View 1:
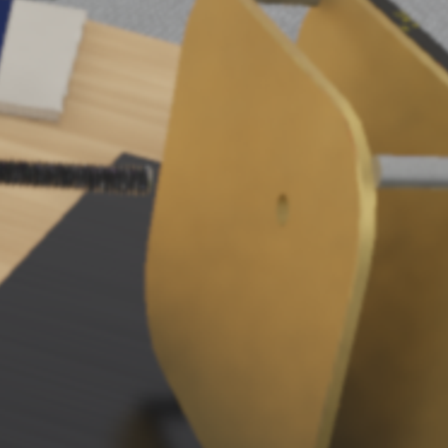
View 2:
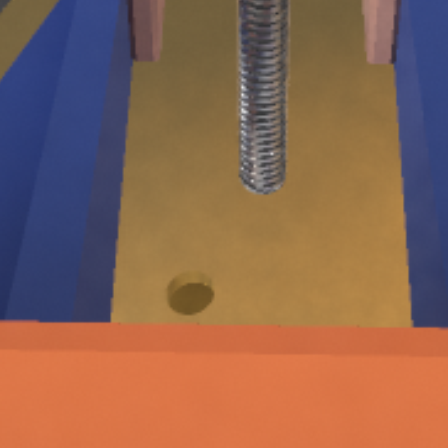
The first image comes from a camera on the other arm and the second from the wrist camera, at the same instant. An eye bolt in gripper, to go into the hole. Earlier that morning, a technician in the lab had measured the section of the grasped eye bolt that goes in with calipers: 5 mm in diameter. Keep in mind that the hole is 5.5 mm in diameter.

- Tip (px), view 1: (149, 180)
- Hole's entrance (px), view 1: (282, 210)
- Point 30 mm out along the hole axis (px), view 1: (109, 207)
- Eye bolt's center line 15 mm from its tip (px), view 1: (60, 175)
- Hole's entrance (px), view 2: (190, 292)
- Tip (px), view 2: (262, 176)
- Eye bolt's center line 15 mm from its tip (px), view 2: (263, 80)
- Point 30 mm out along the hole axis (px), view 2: (148, 124)
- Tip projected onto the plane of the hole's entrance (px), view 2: (282, 287)
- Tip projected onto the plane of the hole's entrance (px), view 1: (262, 183)

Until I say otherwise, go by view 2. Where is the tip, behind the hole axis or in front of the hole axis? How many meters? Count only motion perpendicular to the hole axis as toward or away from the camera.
0.002 m in front

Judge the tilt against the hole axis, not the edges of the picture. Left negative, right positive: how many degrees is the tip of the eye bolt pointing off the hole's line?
-6°
